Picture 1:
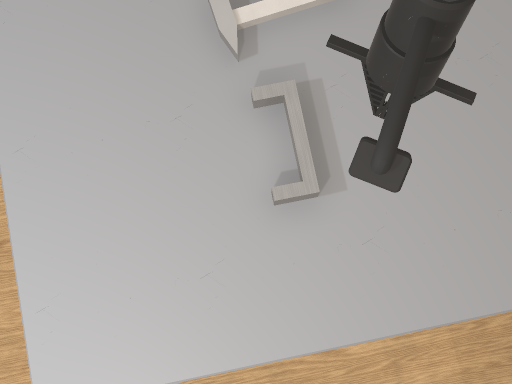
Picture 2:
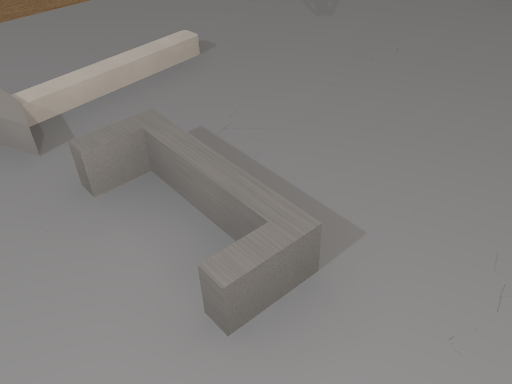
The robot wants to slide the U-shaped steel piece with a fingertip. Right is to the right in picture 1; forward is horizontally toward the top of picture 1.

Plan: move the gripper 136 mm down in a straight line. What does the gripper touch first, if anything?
Nothing
